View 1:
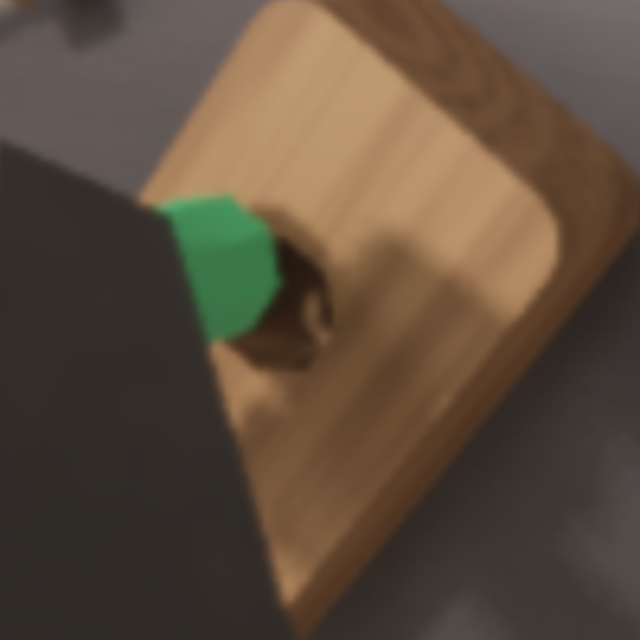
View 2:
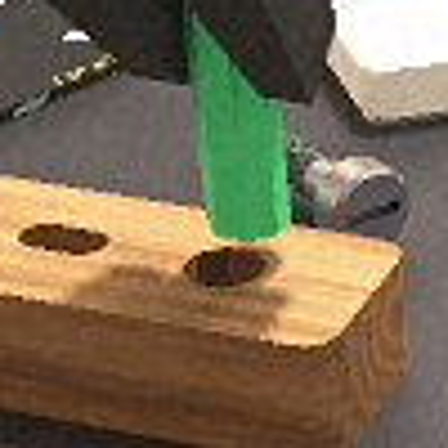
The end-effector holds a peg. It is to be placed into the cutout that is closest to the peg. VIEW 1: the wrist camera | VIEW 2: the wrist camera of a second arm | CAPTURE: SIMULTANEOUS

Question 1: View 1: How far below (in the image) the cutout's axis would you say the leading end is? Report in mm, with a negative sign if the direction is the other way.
-4.7
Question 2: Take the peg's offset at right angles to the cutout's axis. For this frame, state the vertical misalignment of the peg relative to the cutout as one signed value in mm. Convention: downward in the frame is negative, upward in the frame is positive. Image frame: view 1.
+4.7 mm
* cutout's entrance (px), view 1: x=270, y=305
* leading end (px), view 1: x=216, y=262
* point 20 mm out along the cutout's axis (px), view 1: x=132, y=363
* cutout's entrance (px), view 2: x=224, y=267
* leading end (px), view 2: x=249, y=223
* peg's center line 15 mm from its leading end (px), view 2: x=239, y=125
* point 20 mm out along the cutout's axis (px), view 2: x=210, y=138
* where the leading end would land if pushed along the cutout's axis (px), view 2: x=253, y=256
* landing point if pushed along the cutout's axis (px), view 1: x=250, y=249
